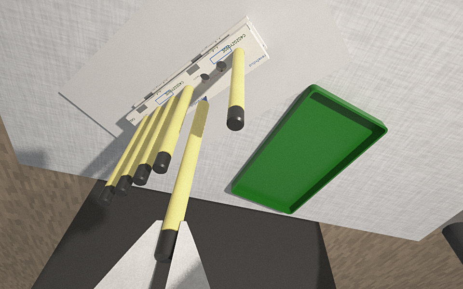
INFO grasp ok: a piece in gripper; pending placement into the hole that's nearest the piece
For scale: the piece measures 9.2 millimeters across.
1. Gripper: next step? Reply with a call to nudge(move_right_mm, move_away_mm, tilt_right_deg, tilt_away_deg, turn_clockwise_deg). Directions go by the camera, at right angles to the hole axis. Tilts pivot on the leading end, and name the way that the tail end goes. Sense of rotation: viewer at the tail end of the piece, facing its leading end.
nudge(-5.0, -0.5, 0, -6, 0)
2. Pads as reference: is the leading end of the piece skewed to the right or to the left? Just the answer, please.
right
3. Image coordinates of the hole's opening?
(204, 78)
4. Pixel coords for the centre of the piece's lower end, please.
(205, 96)
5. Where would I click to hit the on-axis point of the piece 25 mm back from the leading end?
(201, 115)
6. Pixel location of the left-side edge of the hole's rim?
(199, 76)
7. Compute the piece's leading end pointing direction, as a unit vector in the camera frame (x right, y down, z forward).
[0.07, -0.70, 0.71]
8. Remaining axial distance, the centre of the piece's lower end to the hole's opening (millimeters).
29 mm
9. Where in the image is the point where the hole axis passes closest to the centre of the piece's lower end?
(200, 93)
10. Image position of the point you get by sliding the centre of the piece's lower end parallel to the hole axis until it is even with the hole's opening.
(209, 80)
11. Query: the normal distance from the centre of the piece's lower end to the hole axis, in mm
5
